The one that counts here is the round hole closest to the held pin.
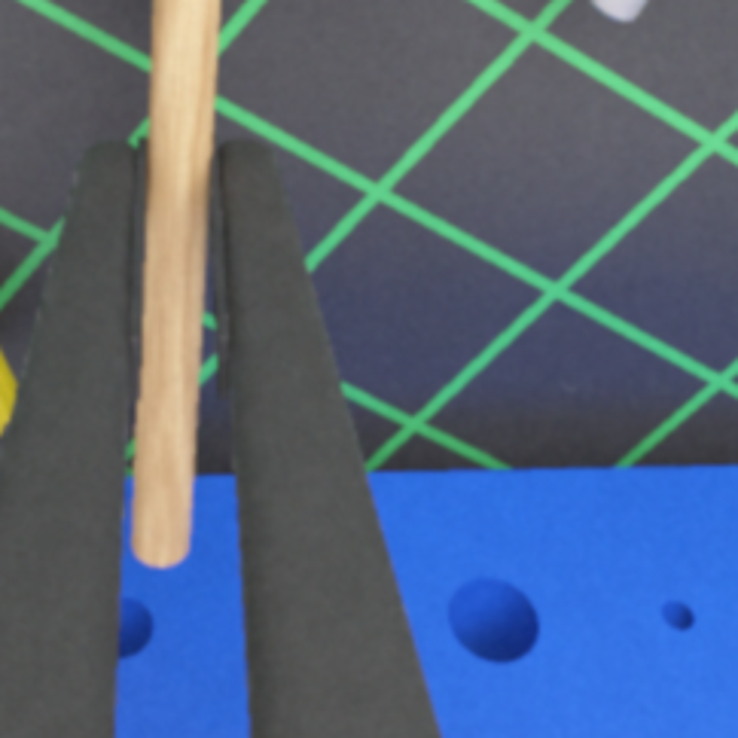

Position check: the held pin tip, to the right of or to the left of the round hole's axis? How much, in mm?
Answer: Right, 3.6 mm
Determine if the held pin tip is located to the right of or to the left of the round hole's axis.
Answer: Right
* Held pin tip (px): (160, 546)
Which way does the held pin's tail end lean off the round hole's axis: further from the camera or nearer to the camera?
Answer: Further
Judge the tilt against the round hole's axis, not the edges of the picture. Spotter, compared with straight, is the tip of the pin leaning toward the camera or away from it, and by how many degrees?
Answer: Toward the camera, 7.4°
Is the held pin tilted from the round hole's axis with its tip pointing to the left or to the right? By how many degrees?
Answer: Left, 3.1°
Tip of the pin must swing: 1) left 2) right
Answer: 2
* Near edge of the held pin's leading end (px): (161, 570)
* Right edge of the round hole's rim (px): (153, 625)
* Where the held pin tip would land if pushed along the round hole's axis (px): (161, 626)
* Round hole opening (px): (121, 627)
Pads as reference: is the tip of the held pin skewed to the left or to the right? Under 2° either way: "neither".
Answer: Left
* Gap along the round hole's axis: 10.6 mm
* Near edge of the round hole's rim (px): (121, 658)
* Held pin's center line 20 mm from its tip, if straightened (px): (157, 379)
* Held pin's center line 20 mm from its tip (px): (169, 354)
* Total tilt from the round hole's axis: 8.0°
